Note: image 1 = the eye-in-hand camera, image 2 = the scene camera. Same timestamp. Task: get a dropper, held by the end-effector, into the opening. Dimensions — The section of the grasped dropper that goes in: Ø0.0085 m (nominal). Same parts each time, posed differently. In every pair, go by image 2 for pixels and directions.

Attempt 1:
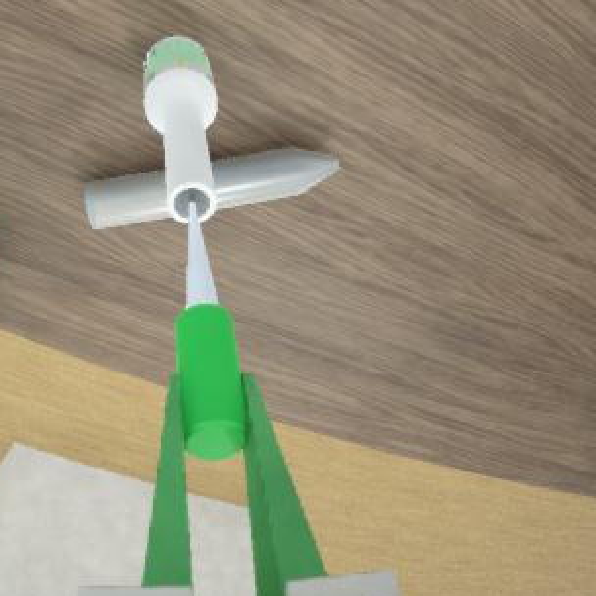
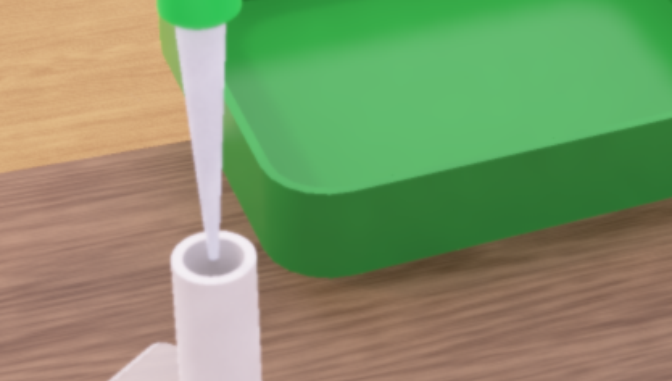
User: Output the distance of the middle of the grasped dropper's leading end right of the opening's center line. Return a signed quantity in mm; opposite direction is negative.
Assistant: 0.0
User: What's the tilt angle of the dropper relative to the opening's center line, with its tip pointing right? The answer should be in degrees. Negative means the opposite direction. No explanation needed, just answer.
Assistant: 0
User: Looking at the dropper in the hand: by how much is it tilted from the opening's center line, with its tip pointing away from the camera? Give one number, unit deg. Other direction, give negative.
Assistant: 0

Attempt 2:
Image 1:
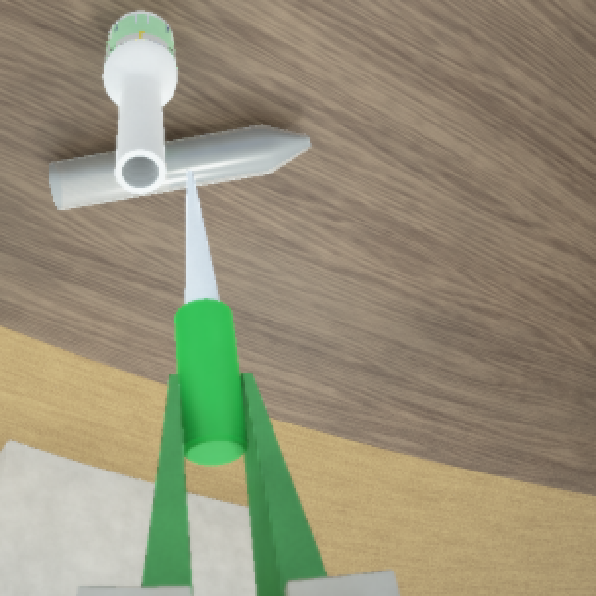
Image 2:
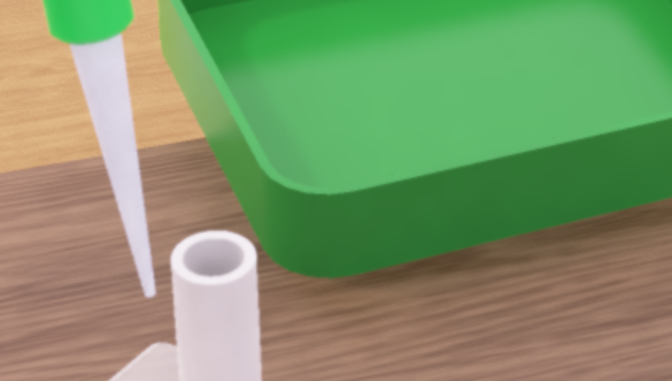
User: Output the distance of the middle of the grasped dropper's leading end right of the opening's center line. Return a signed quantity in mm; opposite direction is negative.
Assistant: -11.2
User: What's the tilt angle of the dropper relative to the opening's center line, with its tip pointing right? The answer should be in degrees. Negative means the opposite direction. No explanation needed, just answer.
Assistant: 7
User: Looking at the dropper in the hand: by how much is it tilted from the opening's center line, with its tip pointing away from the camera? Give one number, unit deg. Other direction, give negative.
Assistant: -8

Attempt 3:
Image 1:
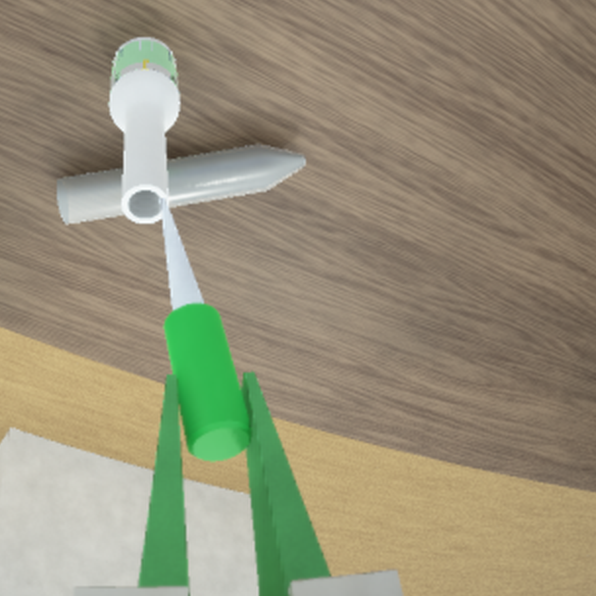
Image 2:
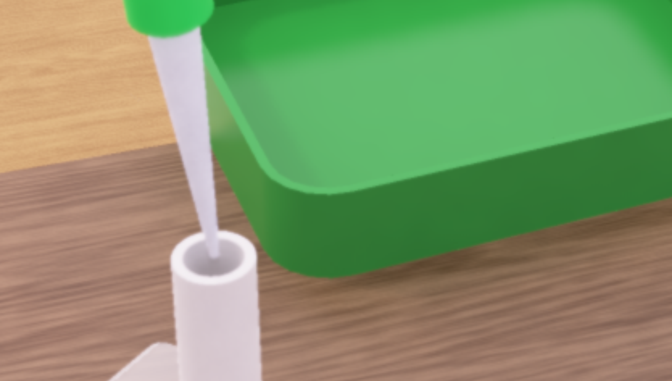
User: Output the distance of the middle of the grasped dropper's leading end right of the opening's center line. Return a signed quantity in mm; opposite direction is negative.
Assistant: 0.2
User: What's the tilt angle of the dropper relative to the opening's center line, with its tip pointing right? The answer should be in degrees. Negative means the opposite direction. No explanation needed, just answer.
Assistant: 5
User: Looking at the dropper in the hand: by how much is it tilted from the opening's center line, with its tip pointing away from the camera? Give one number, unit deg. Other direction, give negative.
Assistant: 4

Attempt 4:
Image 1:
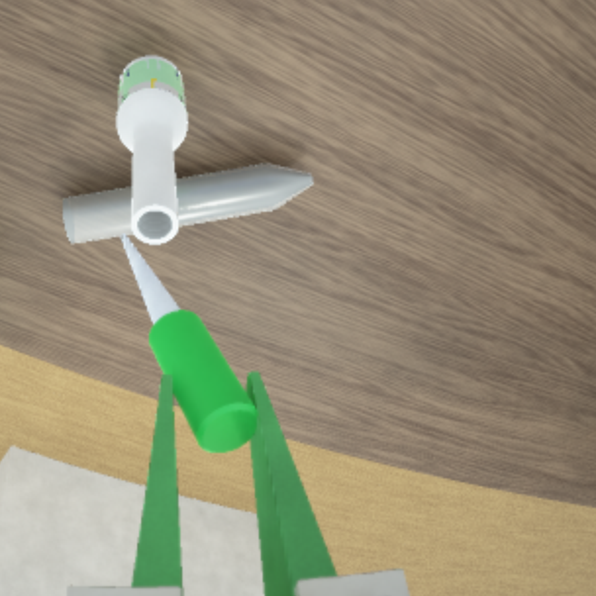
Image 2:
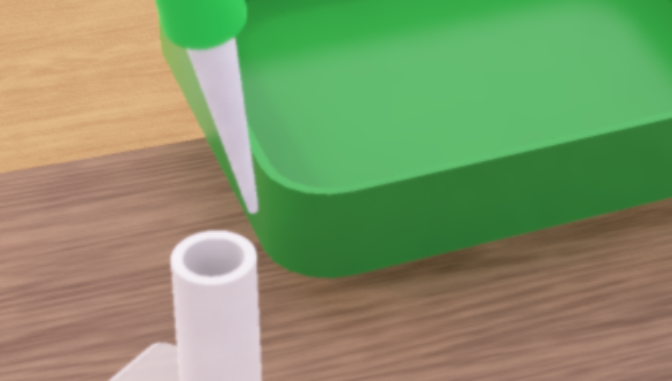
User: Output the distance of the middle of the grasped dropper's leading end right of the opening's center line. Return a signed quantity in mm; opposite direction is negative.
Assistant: 7.3
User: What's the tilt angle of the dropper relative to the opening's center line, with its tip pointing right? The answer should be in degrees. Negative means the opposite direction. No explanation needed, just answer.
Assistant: 7
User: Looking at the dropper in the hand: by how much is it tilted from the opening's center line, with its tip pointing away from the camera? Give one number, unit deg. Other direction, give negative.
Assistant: 16
